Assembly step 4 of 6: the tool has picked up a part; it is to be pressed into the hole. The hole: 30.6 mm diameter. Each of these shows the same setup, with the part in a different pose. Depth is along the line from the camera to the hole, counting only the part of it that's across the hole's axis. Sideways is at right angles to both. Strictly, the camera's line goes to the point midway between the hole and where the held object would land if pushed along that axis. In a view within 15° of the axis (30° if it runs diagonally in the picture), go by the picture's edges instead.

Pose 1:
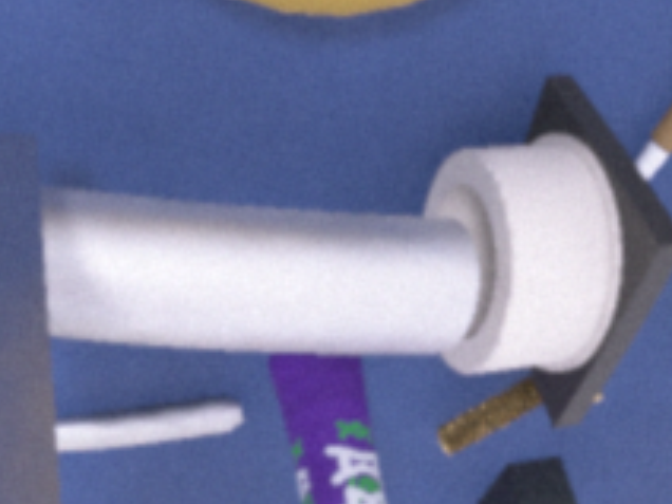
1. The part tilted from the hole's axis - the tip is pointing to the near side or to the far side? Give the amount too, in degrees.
Far side, 6 degrees
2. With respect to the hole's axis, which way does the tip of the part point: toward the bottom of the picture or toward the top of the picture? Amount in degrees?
Down, 5 degrees
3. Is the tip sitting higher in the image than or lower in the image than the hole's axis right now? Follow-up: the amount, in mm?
Lower, 4.1 mm
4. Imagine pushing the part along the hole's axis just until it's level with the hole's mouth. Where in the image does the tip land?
(470, 282)

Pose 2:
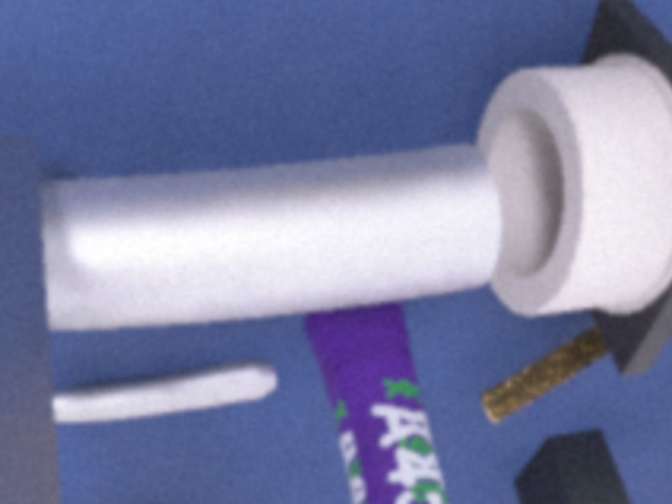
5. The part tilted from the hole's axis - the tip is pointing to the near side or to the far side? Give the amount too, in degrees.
Near side, 2 degrees
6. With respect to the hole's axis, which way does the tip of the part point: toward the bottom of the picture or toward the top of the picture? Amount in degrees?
Up, 4 degrees
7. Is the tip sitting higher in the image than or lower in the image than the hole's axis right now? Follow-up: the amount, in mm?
Lower, 3.4 mm
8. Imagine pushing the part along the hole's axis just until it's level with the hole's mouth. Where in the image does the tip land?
(517, 212)

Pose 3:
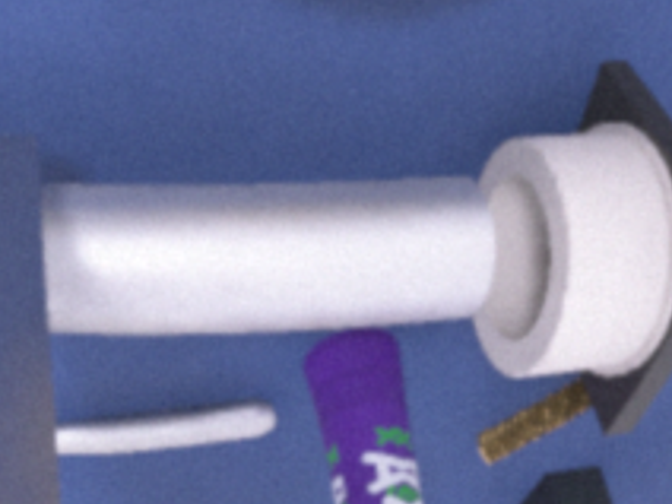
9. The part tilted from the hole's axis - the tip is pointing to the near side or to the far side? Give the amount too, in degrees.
Far side, 2 degrees
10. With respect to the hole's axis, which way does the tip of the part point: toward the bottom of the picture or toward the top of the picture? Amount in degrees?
Up, 1 degree
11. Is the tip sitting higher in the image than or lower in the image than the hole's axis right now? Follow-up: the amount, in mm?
Higher, 2.7 mm
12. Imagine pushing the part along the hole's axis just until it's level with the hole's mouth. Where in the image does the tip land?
(510, 243)

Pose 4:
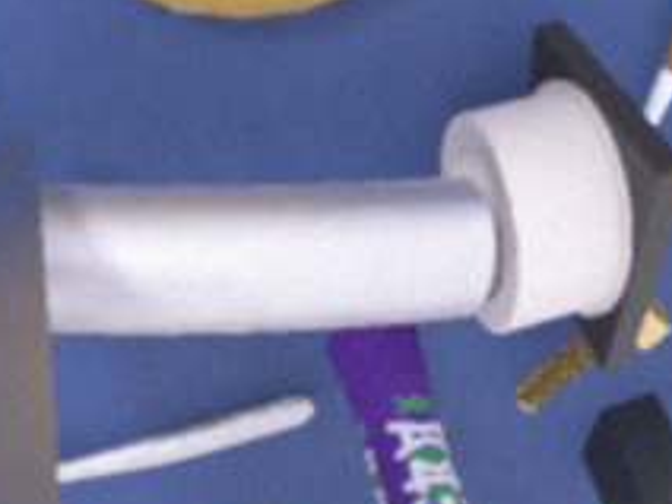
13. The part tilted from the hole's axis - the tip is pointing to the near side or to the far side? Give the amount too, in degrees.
Far side, 8 degrees
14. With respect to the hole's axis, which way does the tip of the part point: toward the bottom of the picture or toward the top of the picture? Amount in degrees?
Down, 9 degrees
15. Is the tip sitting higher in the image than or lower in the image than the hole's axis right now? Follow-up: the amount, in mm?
Lower, 3.5 mm
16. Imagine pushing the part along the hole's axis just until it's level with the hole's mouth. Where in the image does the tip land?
(498, 237)
